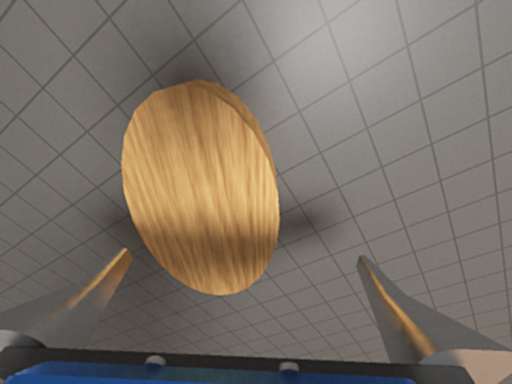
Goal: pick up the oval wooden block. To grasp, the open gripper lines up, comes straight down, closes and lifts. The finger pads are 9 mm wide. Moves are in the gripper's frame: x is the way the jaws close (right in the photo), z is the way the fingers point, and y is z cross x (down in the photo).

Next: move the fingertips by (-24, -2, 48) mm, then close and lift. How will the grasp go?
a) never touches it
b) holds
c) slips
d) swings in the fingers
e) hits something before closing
b
